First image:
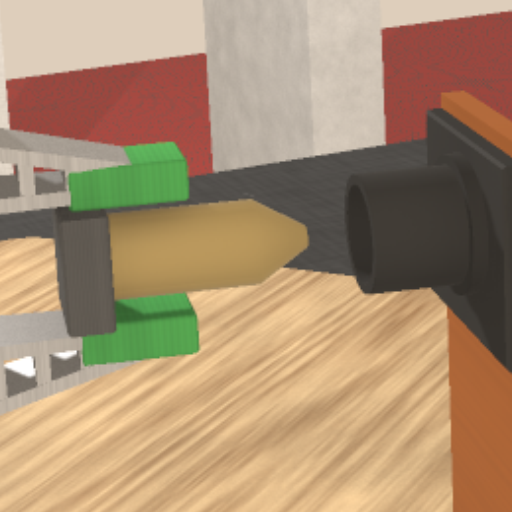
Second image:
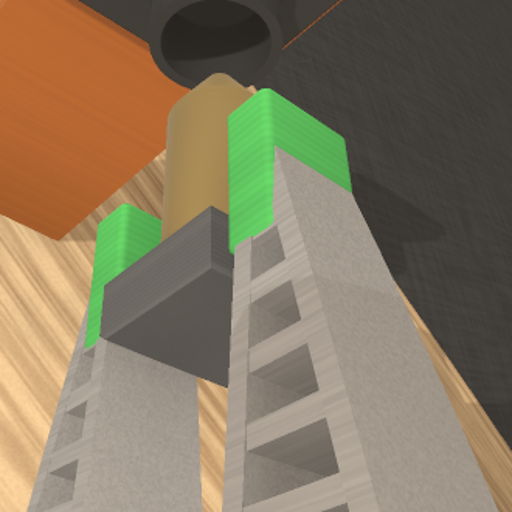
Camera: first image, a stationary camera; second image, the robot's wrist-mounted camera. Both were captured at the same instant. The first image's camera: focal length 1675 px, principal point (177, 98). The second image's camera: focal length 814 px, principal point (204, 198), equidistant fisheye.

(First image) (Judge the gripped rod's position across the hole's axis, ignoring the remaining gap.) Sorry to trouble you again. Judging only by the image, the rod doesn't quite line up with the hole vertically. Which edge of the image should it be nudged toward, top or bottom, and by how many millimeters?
Bottom, 0.6 mm
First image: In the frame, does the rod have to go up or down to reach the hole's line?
It has to go down in the frame.
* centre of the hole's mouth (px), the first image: (359, 234)
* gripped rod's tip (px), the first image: (305, 236)
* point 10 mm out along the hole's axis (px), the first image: (307, 239)
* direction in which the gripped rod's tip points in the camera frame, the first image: [0.99, -0.09, 0.13]
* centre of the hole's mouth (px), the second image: (216, 44)
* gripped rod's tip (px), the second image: (219, 82)
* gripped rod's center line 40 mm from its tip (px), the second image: (220, 296)
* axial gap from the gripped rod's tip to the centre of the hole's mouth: 10.3 mm
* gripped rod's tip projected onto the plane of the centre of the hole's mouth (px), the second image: (219, 42)
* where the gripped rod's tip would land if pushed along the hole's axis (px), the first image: (359, 230)
